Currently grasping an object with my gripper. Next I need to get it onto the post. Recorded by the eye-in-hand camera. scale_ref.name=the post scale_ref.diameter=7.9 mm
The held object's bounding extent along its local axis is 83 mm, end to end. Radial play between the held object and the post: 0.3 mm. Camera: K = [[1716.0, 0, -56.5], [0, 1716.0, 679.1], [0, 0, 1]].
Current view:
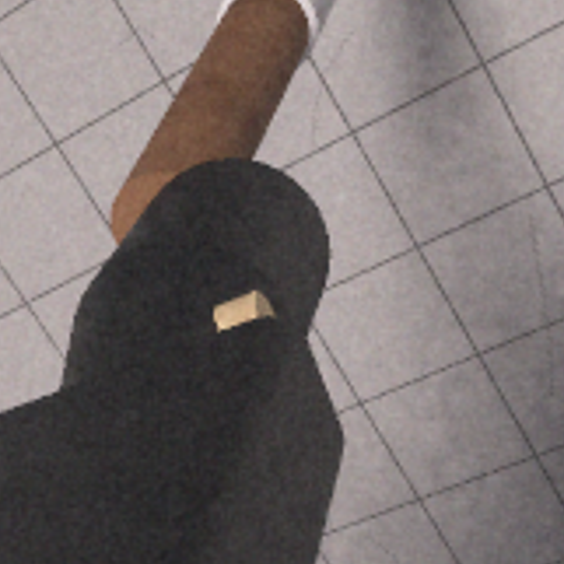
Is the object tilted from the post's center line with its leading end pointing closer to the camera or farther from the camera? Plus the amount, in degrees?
farther, 11°
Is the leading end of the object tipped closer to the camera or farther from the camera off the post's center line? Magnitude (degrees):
farther, 11°
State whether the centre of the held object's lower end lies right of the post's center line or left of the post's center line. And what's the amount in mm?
right, 5 mm
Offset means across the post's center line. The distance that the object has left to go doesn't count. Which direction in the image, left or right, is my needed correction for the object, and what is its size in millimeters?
Left, 5 mm
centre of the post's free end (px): [162, 223]
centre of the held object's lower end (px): [231, 256]
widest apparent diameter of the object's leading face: 195 px
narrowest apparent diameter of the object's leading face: 192 px
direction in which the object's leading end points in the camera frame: [0.29, -0.48, 0.83]
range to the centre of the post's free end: 13.1 cm
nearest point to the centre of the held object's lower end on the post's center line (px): [152, 242]
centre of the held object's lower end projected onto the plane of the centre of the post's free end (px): [240, 237]
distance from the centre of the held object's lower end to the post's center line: 6 mm
